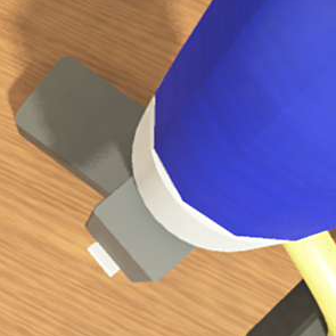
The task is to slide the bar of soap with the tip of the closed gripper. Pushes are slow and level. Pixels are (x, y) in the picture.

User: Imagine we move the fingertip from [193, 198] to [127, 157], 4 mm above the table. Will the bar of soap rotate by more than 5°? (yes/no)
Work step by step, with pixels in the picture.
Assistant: In the picture, it goes mostly left.
The center of mass is at [92, 130].
The push's line passes through the center of mass.
Pushing left, through the center of mass, slides it with almost no turn.
Answer: no
